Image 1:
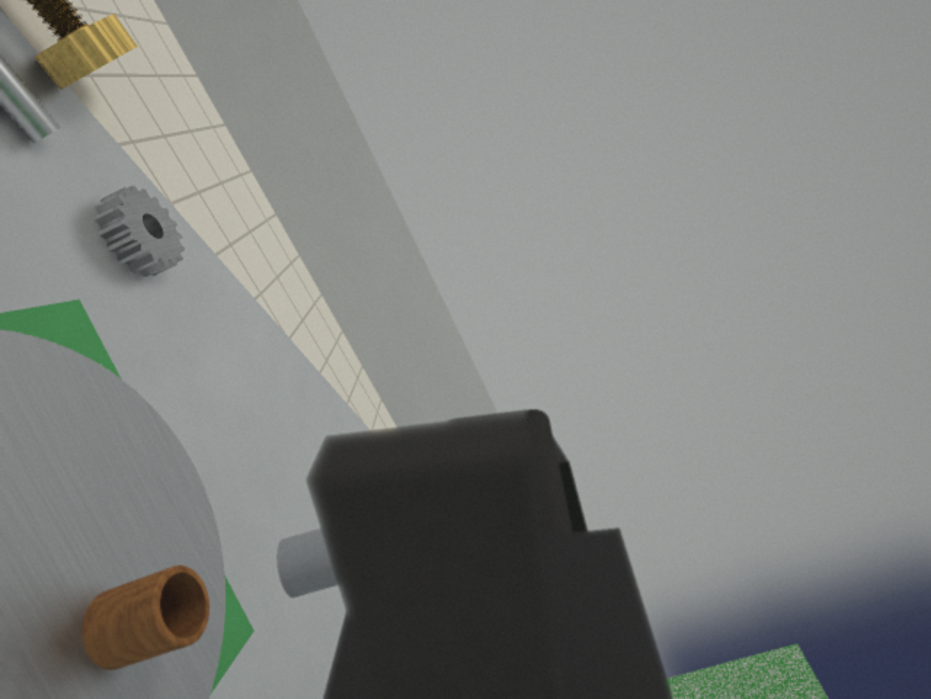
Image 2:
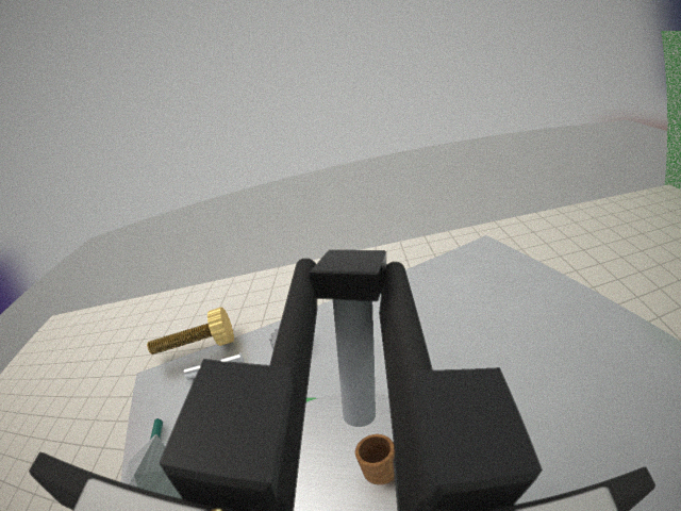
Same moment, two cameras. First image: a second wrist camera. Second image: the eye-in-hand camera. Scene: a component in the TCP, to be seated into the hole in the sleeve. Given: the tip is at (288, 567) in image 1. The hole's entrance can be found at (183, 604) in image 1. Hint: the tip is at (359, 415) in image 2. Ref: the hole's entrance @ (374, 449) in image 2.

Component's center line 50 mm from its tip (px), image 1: (511, 504)
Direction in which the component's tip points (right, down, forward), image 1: [-0.96, 0.28, 0.00]
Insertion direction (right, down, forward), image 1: [-0.91, 0.36, 0.18]
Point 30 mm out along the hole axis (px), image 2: (361, 410)
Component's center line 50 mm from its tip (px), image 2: (352, 299)
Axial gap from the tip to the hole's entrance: 28.9 mm
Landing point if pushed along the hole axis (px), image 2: (372, 452)
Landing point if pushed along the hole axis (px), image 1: (177, 606)
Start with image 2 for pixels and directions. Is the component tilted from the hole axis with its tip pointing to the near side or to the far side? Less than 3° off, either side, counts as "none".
Near side
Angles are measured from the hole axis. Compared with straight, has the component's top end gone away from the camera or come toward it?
Away
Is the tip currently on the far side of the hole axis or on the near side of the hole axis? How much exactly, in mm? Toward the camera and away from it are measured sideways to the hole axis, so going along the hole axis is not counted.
Near side, 1.2 mm
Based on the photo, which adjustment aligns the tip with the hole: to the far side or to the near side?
Far side
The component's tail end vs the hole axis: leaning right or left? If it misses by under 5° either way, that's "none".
Right
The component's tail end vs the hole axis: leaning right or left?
Right
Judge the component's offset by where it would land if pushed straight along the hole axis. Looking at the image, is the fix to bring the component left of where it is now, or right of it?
The fix is to bring it right.
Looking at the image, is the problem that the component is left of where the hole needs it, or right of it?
It's left of it.
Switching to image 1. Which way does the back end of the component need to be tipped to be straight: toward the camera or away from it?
The back end needs to be tipped toward the camera.
